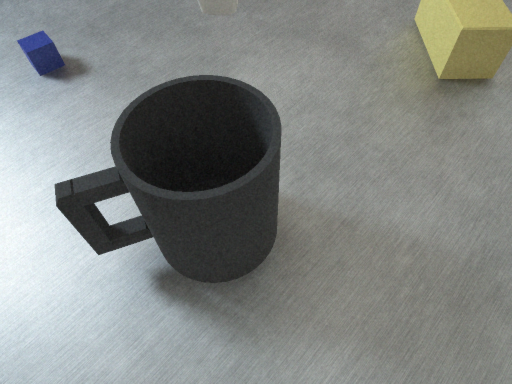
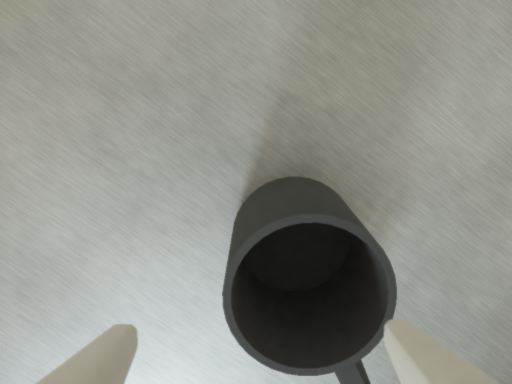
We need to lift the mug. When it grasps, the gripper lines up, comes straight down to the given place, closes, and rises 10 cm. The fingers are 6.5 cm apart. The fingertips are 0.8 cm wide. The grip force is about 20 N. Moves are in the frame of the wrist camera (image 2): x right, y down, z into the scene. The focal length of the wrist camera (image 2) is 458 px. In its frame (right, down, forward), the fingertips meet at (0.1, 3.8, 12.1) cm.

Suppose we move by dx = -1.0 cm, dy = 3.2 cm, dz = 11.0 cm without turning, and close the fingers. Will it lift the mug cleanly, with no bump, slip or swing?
No

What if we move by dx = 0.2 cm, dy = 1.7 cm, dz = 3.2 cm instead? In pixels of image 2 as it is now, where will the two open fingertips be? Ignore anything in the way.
(167, 357) and (362, 354)

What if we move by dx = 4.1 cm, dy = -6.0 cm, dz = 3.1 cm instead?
(285, 124) and (482, 121)

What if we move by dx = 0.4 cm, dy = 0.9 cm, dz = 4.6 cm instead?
(180, 319) and (358, 316)

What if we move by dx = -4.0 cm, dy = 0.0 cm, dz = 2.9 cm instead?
(38, 308) and (237, 305)
